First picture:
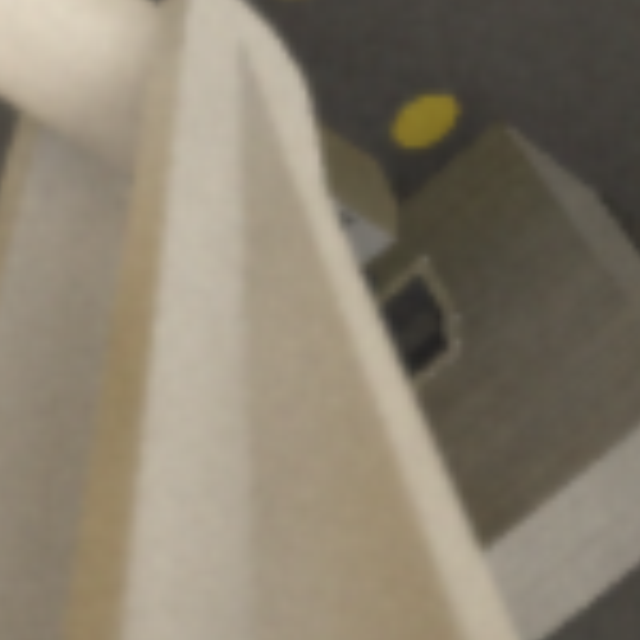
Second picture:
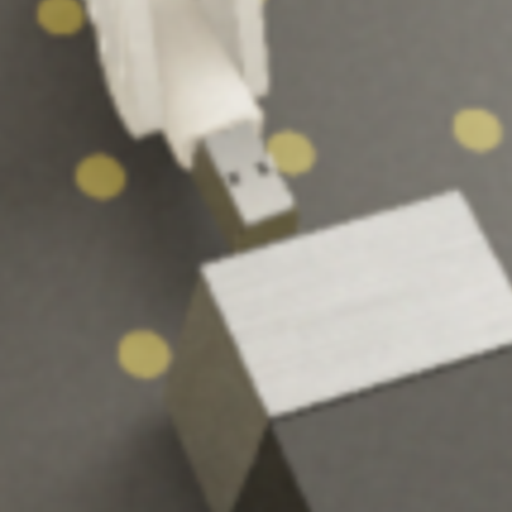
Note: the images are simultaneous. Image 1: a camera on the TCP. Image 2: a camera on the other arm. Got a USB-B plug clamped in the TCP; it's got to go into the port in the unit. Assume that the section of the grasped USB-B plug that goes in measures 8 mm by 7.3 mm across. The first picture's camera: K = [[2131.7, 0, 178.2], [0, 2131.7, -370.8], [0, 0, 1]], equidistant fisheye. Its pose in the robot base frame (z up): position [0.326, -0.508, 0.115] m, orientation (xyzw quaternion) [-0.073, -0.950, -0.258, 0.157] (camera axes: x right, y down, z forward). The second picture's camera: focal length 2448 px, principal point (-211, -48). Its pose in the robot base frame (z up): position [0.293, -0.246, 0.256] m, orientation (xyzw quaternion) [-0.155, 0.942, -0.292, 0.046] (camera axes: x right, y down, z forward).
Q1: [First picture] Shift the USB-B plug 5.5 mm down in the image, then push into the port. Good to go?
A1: Not yet. Roll the USB-B plug 6° counterclockwise, as seen from its rear end. Then make that move, and push it straight in.
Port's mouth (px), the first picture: (400, 339)
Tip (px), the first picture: (354, 227)
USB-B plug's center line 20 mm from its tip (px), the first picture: (190, 121)
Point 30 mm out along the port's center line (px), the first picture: (172, 197)
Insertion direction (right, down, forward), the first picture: [0.60, 0.56, 0.57]
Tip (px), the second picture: (268, 230)
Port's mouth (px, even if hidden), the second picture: (274, 324)
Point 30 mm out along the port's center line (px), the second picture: (167, 99)
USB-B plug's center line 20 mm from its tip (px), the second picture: (194, 89)
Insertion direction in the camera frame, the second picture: [0.31, 0.79, -0.54]
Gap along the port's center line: 11.8 mm
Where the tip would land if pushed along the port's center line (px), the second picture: (312, 321)
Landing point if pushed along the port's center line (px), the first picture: (434, 280)
